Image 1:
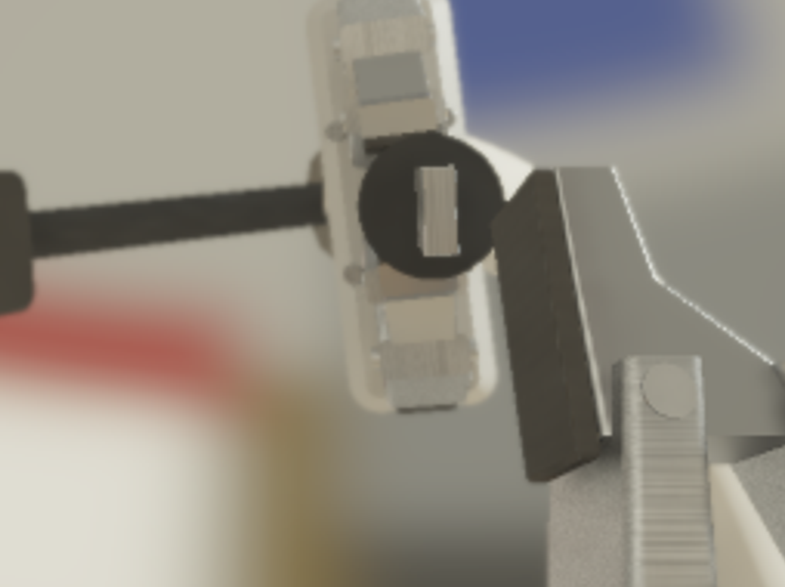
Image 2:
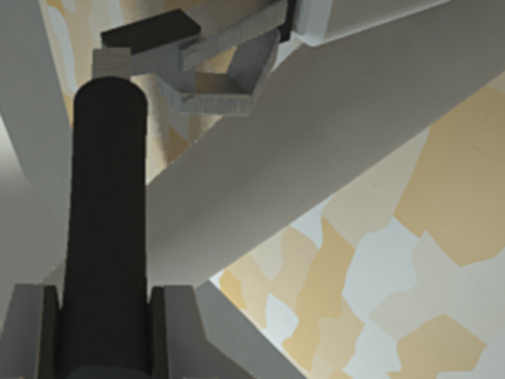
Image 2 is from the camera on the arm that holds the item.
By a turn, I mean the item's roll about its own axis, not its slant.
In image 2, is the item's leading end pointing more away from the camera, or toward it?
away
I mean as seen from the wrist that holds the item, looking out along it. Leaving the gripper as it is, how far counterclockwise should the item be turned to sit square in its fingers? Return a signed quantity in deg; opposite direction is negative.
-4.8
